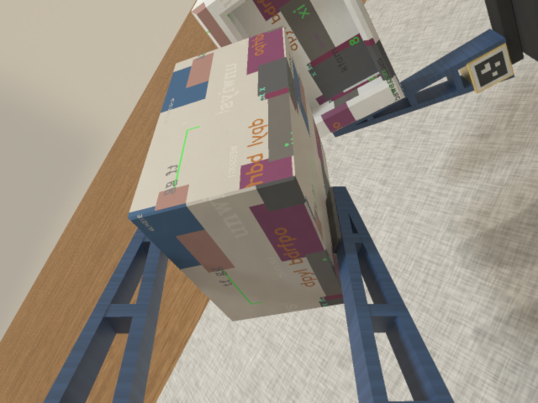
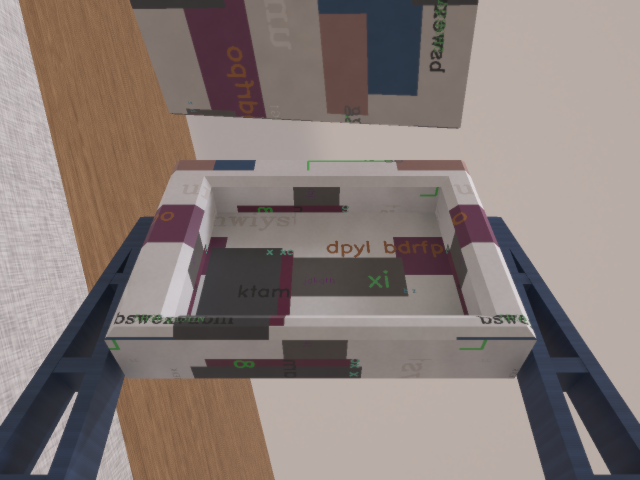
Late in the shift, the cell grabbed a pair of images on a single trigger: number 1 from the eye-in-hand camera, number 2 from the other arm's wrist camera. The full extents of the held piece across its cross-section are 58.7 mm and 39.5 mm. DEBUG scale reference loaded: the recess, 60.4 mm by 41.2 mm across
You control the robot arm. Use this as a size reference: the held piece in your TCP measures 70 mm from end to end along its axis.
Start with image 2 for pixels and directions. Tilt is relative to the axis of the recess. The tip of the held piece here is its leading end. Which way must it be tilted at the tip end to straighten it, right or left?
left
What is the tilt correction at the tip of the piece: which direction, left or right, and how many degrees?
Left, 5°
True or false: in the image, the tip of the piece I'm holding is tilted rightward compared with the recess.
True
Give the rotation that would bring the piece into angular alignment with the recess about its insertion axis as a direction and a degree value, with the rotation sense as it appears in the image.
anticlockwise 14 deg
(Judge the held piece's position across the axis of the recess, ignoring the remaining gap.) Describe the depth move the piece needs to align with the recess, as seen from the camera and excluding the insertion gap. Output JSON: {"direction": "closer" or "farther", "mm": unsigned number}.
{"direction": "closer", "mm": 23.9}
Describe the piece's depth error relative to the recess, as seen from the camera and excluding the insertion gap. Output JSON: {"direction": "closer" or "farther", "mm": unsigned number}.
{"direction": "farther", "mm": 23.9}
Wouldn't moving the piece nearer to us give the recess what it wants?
Yes
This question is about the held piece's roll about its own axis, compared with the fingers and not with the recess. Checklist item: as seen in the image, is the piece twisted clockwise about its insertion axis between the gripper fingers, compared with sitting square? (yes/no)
No
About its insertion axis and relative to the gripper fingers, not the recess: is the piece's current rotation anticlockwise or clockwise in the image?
anticlockwise
